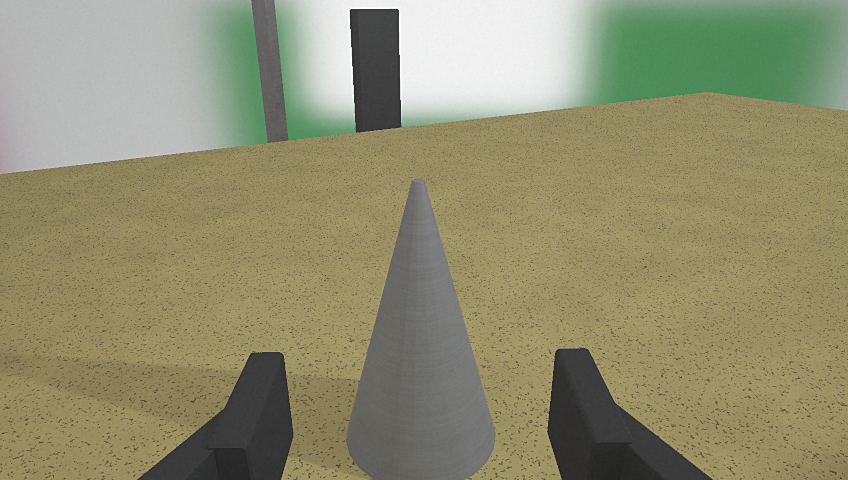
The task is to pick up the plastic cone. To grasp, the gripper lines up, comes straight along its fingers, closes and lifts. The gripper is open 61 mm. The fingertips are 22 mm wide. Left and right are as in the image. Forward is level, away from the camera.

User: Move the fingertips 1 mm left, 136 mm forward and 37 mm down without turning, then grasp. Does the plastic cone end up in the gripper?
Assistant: Yes
